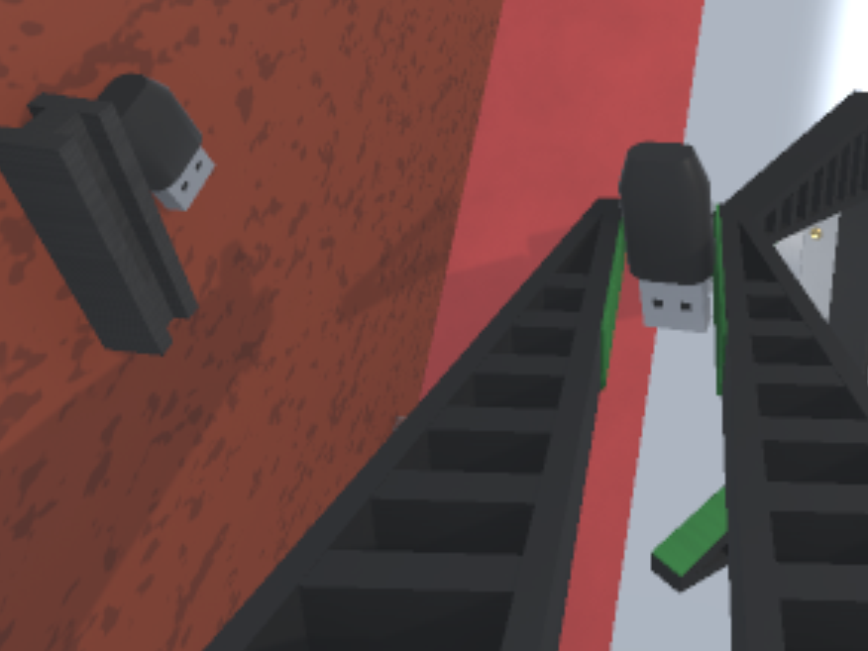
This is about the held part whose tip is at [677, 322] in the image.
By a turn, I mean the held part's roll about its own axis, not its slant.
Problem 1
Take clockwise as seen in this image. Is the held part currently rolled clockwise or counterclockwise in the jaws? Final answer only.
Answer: clockwise
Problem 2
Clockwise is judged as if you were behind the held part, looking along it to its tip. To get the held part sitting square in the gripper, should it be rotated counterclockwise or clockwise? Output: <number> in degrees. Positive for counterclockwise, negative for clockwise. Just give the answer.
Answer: 15
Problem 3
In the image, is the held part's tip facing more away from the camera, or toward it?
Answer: away
